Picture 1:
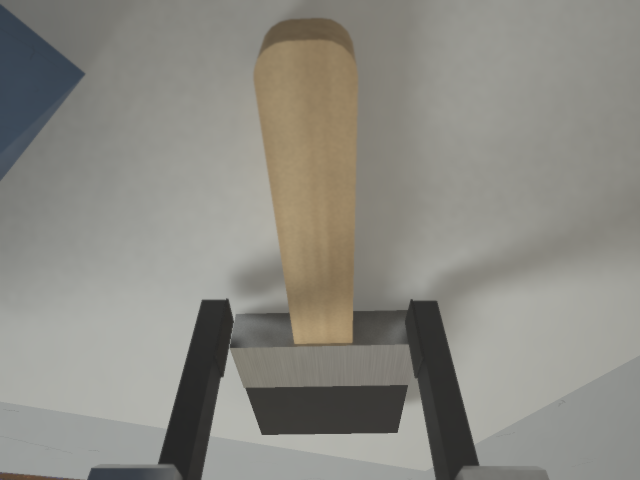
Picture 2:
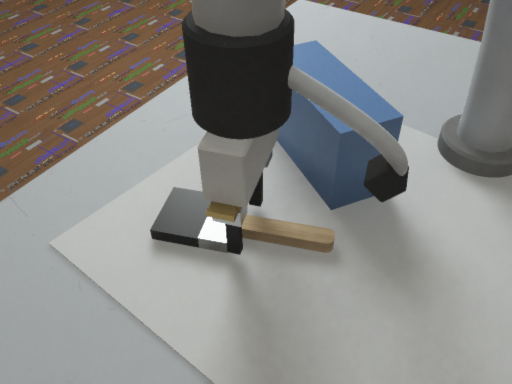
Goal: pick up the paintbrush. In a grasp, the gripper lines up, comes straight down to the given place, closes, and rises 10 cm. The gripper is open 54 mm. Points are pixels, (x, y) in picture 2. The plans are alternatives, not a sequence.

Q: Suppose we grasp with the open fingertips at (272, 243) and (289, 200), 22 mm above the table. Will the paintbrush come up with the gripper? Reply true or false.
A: false

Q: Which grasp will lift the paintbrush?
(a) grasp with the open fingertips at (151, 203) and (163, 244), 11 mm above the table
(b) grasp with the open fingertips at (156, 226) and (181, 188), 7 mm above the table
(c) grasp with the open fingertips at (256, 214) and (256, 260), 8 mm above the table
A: (c)

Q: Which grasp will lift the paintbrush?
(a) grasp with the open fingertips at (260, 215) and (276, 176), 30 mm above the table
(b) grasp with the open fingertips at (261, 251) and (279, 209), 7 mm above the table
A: (b)

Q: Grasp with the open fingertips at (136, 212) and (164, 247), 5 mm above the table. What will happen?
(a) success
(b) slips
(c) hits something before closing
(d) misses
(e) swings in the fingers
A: b

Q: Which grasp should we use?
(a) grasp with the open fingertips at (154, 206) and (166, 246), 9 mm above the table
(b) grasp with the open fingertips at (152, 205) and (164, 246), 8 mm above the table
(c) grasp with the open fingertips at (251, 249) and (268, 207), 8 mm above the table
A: (c)

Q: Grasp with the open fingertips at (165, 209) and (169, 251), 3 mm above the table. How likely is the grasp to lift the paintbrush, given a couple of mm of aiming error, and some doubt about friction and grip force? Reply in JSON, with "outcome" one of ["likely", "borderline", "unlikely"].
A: {"outcome": "unlikely"}
